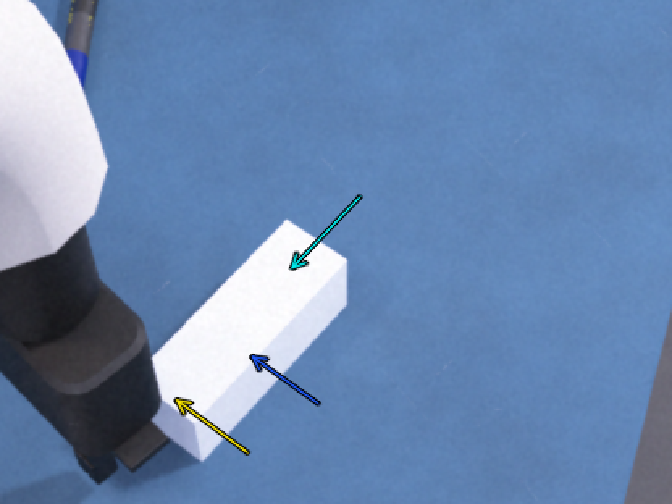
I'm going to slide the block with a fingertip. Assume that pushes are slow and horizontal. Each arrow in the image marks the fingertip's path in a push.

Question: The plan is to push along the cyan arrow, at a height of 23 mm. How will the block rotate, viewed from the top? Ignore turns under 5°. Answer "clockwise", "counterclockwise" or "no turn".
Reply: no turn
